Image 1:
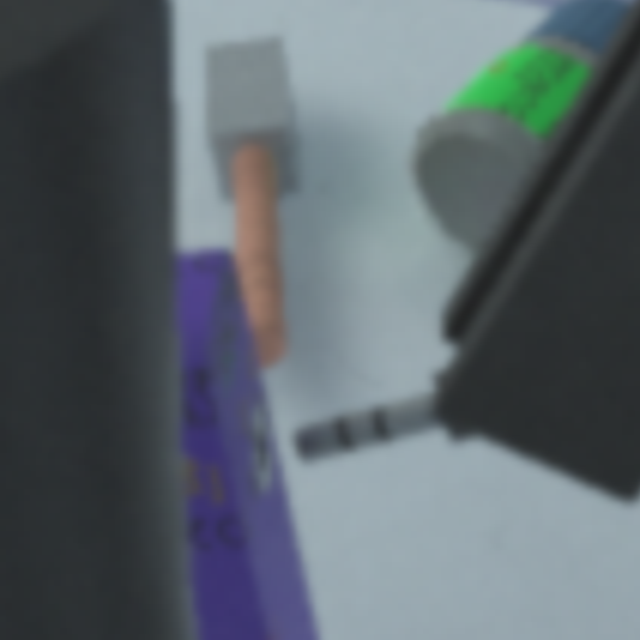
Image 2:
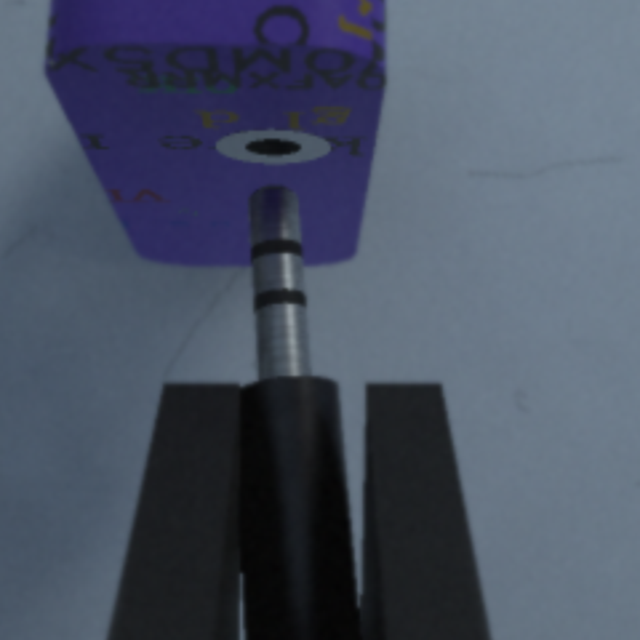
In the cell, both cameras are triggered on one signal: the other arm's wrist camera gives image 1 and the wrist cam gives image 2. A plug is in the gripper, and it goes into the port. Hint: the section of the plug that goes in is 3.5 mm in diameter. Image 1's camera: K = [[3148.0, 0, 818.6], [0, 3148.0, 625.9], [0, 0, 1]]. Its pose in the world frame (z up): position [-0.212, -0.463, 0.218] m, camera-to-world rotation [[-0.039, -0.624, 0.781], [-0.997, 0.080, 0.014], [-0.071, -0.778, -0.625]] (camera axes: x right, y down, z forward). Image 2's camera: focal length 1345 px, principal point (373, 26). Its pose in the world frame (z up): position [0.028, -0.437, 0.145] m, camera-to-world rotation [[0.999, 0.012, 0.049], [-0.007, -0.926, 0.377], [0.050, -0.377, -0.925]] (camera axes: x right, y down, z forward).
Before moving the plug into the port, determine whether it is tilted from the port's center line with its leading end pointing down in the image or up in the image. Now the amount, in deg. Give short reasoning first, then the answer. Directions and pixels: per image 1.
Leading end at (297, 446)
10 mm back along its center line: (401, 419)
If it were straight, that would be at (405, 438)
The difference has a component of 18.9 px up in the image
At about 10.93 px/mm, that's 18.9 / 10.93 = 1.7 mm
Its tail end leans asin(1.7 / 10) = 10° that way, so its leading end points down in the image
Answer: 10° down
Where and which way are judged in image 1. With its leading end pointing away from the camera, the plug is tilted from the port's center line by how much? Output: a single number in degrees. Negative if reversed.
1
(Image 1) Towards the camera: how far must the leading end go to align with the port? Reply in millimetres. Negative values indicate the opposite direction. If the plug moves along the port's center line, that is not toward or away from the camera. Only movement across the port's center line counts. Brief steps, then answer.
Image 1: leading end at (297, 446), port at (261, 449)
Image 2: leading end at (272, 192), port at (273, 146)
Let g be the gap along the axis, d the offset away from image 1's camera, and s the offset downward in image 1
s ≈ 0.0 mm
In image 1 it looks 3.2 mm out along the axis: 0.98 g + 0.18 d = 3.2
In image 2 it looks 0.0 mm across the axis (right is positive): 0.84 d - 0.55 s = 0.0
Solving: g = 3.3 mm, d = 0.0 mm
Answer: 0.0
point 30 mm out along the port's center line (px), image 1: (586, 423)
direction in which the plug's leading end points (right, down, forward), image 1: [-0.97, 0.25, 0.04]
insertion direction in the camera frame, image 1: [-1.00, 0.08, 0.01]
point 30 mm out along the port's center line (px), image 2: (263, 608)
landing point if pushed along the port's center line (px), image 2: (273, 146)
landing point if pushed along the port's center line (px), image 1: (261, 449)
